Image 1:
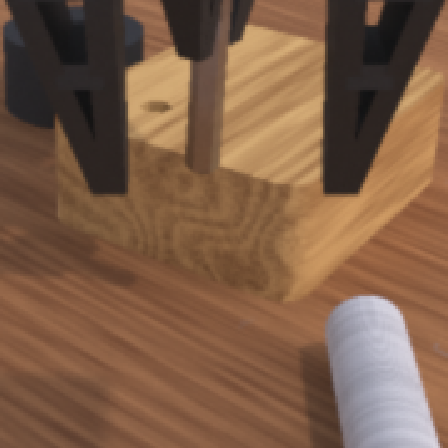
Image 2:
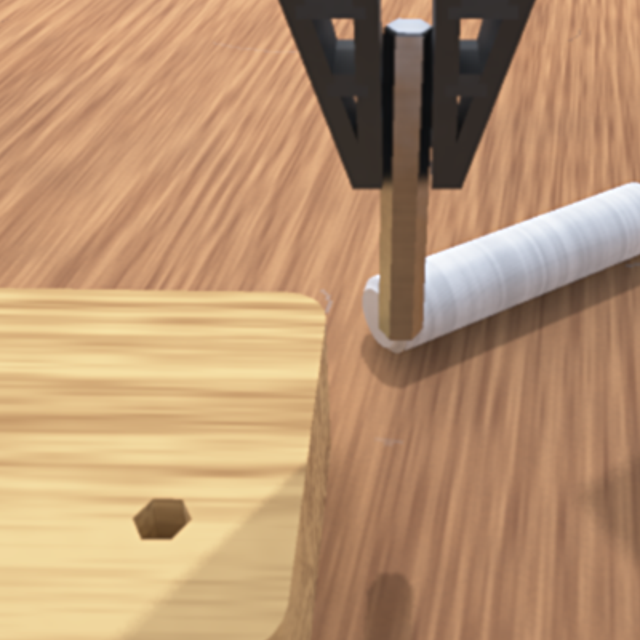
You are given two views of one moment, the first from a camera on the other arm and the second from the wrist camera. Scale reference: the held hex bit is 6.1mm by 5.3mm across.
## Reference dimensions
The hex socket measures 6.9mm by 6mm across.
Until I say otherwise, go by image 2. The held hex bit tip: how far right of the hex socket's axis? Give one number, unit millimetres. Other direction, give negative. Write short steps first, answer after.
Tip at (400, 330), hex socket at (162, 518)
Gap along the axis ≈ 4.9 mm
Pushed straight in, it lands at (400, 357)
Its miss has a component of 246.7 px right
Scale that way ≈ 7.97 px/mm
Offset = 246.7 / 7.97 = 31.0 mm
Final answer: 31.0
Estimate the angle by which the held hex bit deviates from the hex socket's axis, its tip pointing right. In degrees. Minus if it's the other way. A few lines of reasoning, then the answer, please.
Tip at (400, 330)
30 mm back along its center line: (406, 131)
If it were straight, that would be at (401, 135)
The difference has a component of 6.3 px right
At about 8.15 px/mm, that's 6.3 / 8.15 = 0.8 mm
Its upper end leans asin(0.8 / 30) = 2° that way, so its tip points left
Final answer: -2
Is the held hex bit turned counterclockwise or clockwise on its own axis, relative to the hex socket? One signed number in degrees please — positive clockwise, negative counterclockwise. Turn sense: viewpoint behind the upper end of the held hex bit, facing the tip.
-1
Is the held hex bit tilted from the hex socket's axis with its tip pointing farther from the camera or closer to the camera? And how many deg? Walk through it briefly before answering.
Tip at (400, 330)
30 mm back along its center line: (406, 131)
If it were straight, that would be at (401, 135)
The difference has a component of 4.7 px farther from the camera
At about 4.01 px/mm, that's 4.7 / 4.01 = 1.2 mm
Its upper end leans asin(1.2 / 30) = 2° that way, so its tip points closer to the camera
Final answer: closer, 2°
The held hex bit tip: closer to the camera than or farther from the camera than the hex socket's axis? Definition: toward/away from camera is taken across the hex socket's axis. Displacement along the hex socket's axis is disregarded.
farther
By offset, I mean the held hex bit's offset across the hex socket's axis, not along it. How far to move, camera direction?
24.0 mm toward the camera.
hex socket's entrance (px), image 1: (156, 106)
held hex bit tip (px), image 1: (201, 167)
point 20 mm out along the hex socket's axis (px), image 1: (157, 14)
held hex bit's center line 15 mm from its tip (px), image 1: (207, 91)
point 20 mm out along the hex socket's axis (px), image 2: (140, 386)
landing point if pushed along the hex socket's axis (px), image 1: (201, 191)
